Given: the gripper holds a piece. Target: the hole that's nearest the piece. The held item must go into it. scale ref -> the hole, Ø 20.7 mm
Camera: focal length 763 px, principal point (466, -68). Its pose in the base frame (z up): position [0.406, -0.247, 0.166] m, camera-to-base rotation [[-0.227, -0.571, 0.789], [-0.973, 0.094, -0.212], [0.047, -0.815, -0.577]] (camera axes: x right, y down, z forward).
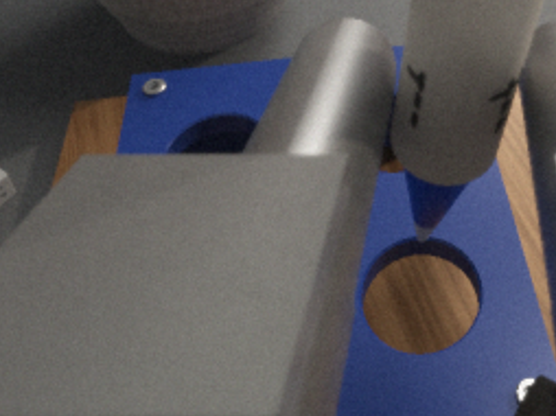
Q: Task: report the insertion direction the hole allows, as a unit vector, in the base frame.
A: [0.00, 0.00, -1.00]
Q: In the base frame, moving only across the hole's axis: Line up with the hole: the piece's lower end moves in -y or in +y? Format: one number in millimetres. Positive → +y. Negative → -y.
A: -0.4
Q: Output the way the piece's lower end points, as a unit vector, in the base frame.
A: [0.09, 0.09, -0.99]
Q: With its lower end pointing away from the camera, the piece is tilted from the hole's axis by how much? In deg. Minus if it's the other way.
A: 3.8
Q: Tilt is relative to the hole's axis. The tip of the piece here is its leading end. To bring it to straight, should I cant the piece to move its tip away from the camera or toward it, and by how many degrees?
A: Tip toward the camera, 3.8°
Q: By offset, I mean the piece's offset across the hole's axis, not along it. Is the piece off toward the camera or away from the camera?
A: toward the camera
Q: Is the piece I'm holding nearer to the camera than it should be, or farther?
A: It's nearer than it should be.
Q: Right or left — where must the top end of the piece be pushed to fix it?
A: It must be pushed to the left.
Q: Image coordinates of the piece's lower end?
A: (421, 237)
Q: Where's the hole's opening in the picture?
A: (421, 292)
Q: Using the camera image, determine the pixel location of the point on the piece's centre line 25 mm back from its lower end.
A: (443, 144)
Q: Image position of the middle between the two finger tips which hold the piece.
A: (457, 70)
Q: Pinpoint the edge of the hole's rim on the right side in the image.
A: (480, 292)
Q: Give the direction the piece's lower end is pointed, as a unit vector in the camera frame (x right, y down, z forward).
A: [-0.15, 0.77, 0.62]
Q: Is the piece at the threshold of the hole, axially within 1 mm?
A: No
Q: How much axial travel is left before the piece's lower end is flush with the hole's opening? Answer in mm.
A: 19.0 mm
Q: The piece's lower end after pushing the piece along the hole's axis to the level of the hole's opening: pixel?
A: (420, 302)
